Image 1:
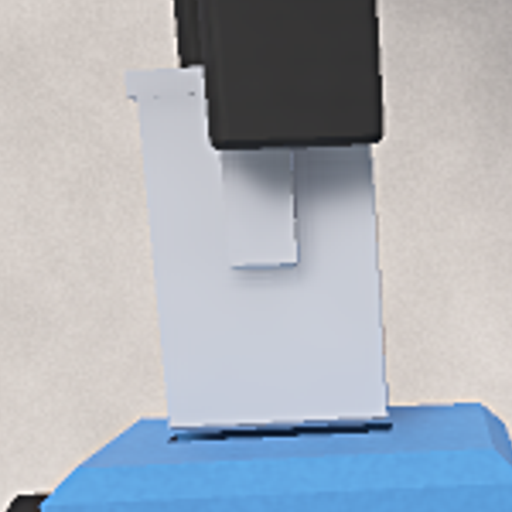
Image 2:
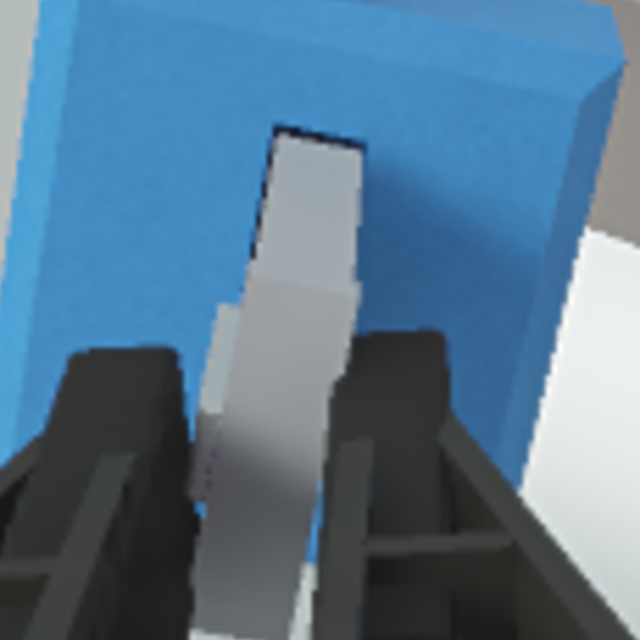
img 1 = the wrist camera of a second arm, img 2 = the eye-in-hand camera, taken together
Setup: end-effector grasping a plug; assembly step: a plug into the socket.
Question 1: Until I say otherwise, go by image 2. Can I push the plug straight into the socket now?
Yes. It's lined up and straight, so slide it straight in.

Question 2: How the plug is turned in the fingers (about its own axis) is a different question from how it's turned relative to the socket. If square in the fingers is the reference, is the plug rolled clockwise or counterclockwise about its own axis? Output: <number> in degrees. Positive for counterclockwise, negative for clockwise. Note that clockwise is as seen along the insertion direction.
-15
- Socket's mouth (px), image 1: (281, 432)
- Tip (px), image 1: (280, 421)
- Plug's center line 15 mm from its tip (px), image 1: (266, 238)
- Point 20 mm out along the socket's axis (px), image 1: (263, 185)
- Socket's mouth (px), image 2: (292, 280)
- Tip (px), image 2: (292, 285)
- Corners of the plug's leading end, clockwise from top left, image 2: (277, 132), (362, 150), (306, 430), (225, 414)
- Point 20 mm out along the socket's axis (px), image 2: (275, 403)
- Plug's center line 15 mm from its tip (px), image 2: (280, 374)
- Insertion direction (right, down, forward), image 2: [-0.03, -0.45, 0.89]
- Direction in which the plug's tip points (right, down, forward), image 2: [-0.03, -0.45, 0.89]
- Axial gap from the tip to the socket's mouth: 1 mm
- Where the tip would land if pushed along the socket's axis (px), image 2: (293, 280)
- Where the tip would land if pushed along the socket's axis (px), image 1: (281, 432)
